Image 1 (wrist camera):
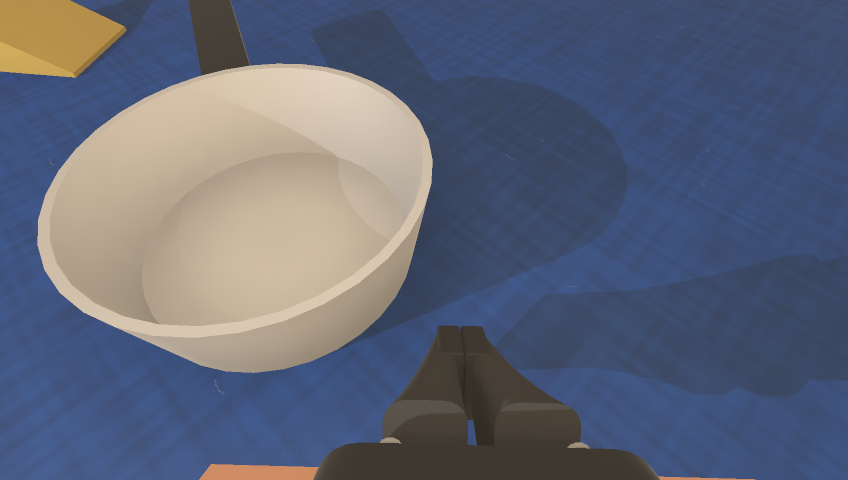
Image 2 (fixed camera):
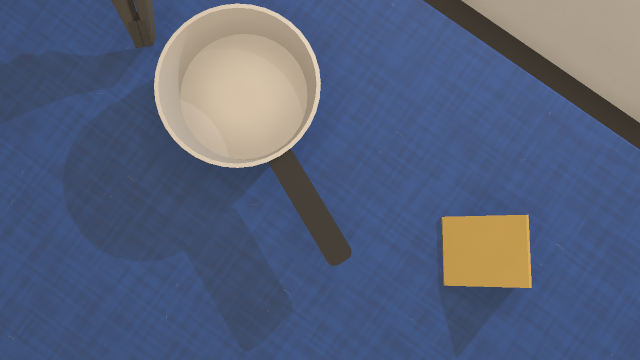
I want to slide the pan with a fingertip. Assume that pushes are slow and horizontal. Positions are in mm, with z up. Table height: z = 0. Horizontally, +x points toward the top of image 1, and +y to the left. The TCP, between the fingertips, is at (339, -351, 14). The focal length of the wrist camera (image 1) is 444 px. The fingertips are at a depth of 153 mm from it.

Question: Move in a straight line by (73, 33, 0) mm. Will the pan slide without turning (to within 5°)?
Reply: No
